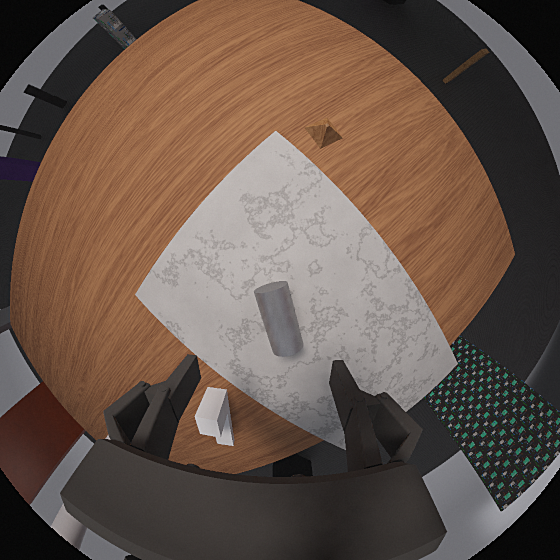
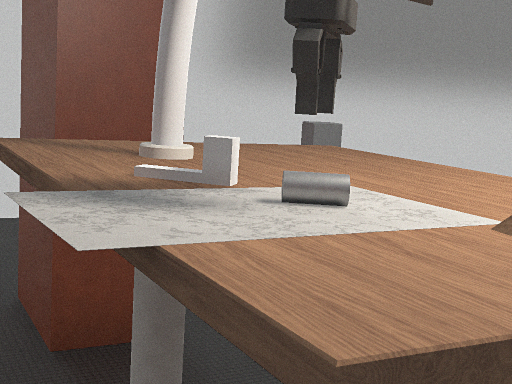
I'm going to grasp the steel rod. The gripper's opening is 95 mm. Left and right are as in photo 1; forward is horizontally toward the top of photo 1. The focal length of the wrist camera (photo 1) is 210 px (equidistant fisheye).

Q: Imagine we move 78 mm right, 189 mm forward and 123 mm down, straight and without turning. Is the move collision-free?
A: No
